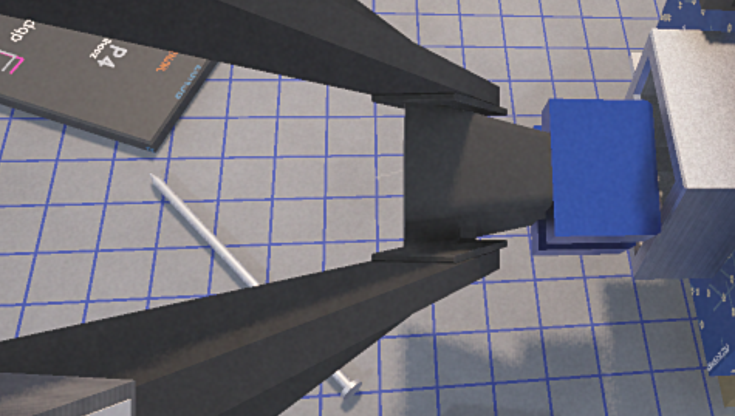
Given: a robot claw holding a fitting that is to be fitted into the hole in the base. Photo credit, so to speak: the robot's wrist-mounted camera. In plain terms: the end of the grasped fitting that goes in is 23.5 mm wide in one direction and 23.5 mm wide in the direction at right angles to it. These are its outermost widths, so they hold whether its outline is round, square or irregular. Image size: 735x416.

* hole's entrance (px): (641, 158)
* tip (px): (638, 181)
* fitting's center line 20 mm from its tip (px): (530, 181)
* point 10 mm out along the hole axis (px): (589, 158)
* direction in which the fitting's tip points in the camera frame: [0.98, 0.00, 0.19]
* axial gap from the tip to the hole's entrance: 1.5 mm
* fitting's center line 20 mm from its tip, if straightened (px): (530, 181)
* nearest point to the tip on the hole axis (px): (633, 158)
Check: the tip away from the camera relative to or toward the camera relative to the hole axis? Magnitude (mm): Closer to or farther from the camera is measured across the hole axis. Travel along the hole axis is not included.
3.0 mm toward
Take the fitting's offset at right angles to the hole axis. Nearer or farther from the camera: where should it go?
farther
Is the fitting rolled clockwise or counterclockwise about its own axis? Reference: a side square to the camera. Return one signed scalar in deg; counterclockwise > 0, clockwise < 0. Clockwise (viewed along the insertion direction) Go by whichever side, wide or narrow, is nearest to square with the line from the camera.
13
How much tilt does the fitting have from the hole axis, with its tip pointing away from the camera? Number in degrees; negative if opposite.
0
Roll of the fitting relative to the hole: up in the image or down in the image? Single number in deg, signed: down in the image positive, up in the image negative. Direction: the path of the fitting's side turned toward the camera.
19
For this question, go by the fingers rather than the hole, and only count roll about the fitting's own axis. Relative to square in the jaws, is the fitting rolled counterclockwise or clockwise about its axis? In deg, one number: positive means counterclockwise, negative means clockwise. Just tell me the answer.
13
